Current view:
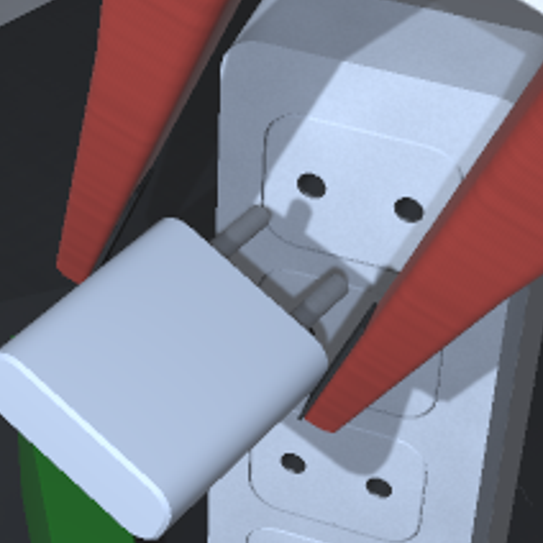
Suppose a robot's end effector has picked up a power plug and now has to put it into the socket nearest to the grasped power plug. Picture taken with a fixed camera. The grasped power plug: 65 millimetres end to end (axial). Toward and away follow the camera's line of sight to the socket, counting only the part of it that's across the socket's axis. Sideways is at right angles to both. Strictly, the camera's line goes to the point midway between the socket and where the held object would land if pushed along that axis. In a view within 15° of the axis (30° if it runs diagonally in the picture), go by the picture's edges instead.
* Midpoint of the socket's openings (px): (359, 198)
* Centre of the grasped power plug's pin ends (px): (300, 248)
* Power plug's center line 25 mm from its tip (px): (218, 321)
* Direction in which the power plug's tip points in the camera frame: [0.59, -0.53, 0.60]
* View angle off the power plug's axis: 49.0°
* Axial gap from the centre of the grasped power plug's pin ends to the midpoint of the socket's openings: 19.5 mm
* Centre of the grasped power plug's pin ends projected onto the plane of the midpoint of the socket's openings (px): (335, 187)
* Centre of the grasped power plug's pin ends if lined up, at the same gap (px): (326, 259)

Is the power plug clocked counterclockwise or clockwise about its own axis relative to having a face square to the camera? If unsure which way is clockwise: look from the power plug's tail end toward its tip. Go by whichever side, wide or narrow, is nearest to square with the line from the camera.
Counterclockwise

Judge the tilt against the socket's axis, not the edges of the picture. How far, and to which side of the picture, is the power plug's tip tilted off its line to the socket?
14.6° to the right

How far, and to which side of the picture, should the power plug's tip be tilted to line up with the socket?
14.6° to the left

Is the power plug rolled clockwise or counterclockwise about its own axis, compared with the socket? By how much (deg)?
22.0° clockwise

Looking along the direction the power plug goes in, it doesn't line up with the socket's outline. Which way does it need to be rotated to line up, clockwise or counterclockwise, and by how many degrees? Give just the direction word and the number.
counterclockwise 22.0
